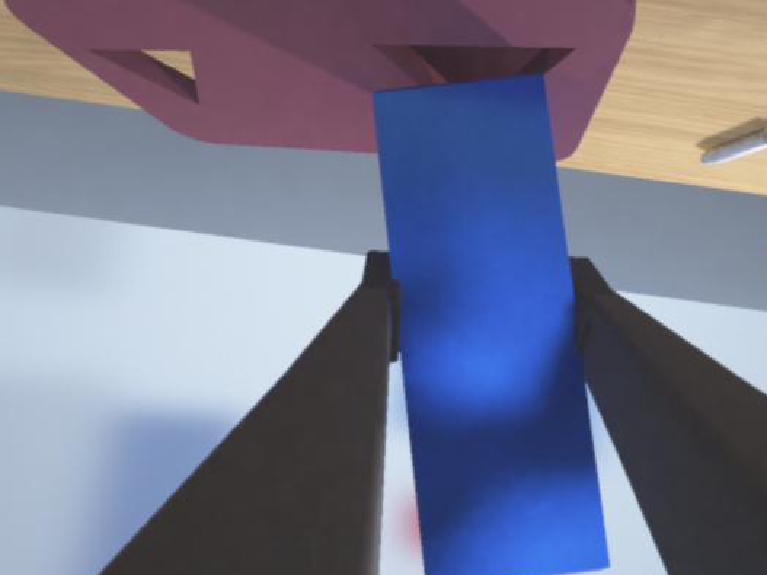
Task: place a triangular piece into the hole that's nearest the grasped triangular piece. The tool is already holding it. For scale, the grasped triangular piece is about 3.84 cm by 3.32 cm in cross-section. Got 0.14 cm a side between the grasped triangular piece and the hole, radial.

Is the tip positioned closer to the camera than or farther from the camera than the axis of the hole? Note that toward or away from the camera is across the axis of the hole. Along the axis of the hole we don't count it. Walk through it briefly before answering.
Tip at [452, 101], hole at [471, 80]
Gap along the axis ≈ 3.5 mm
Pushed straight in, it lands at [453, 88]
Its miss has a component of 9.2 px farther from the camera
Scale that way ≈ 2.38 px/mm
Offset = 9.2 / 2.38 = 3.9 mm
Answer: Farther
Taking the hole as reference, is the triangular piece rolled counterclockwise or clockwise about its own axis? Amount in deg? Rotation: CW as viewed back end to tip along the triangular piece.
Clockwise, 10°
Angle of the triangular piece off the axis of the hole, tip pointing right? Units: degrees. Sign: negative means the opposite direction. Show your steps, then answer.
Tip at [452, 101]
50 mm back along its center line: [476, 304]
If it were straight, that would be at [425, 302]
The difference has a component of 51.6 px right
At about 4.29 px/mm, that's 51.6 / 4.29 = 12.0 mm
Its back end leans asin(12.0 / 50) = 14° that way, so its tip points left
Answer: -14
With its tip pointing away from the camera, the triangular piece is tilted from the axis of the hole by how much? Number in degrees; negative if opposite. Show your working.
If it were straight, the triangular piece would be seen about 60° from end-on
It's seen about 66° from end-on
Its back end leans 66 - 60 = 6° farther from the camera, so its tip points closer to the camera
Answer: -6
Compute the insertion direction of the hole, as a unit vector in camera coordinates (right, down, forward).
[0.14, -0.98, 0.15]
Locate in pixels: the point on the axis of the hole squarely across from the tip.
[469, 94]
